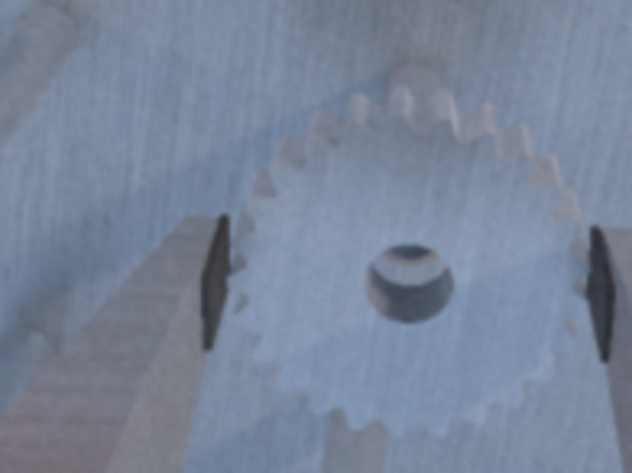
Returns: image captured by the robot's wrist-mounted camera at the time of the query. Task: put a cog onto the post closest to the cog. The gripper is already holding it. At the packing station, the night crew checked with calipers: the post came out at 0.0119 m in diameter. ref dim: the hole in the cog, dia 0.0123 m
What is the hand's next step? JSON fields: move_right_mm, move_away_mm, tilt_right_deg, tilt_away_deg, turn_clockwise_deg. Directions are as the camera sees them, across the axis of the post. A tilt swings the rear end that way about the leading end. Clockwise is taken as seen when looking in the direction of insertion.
{"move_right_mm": 0.0, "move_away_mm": 0.0, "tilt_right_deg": 0, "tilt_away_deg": 0, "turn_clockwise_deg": 0}
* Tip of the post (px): (410, 236)
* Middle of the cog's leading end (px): (410, 247)
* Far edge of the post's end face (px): (409, 260)
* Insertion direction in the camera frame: [0.01, -0.37, 0.93]
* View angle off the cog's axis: 27 degrees
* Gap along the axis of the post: 3.6 mm
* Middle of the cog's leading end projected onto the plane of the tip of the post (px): (410, 236)
